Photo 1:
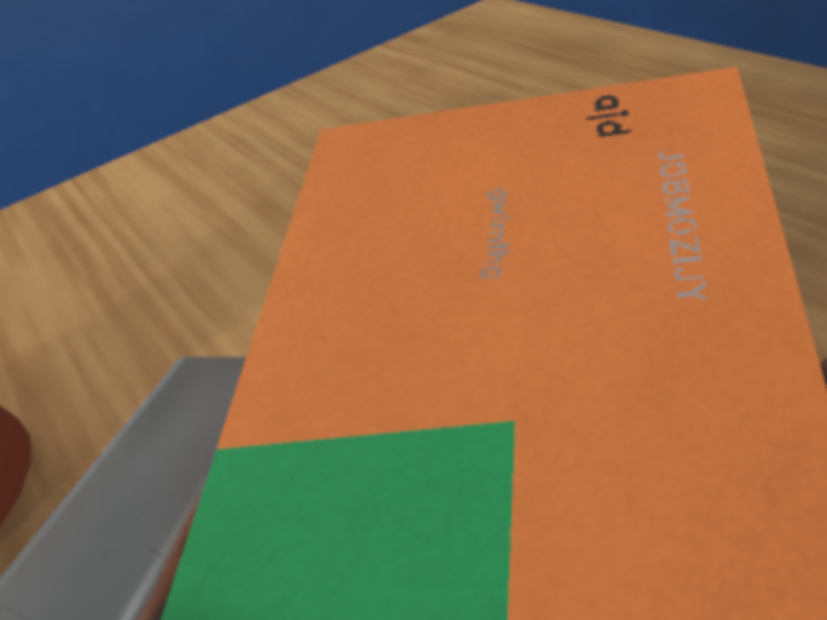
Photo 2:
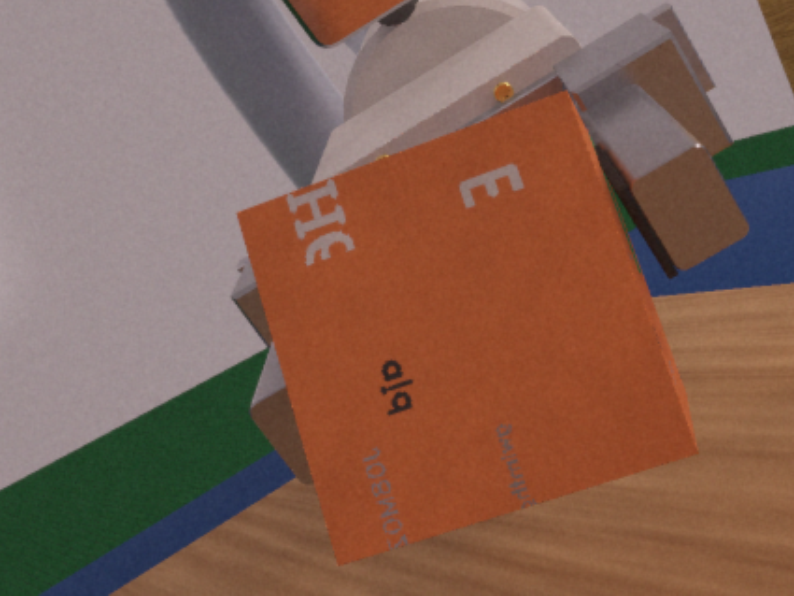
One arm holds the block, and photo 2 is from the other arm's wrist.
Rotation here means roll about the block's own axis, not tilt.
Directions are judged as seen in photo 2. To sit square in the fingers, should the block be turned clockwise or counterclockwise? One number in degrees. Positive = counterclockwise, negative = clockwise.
11
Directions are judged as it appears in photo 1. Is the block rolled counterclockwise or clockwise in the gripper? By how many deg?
Counterclockwise, 11°
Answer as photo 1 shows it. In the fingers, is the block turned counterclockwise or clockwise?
Counterclockwise
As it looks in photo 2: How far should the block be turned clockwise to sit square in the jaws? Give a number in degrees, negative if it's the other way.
-11
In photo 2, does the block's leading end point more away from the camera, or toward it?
Toward
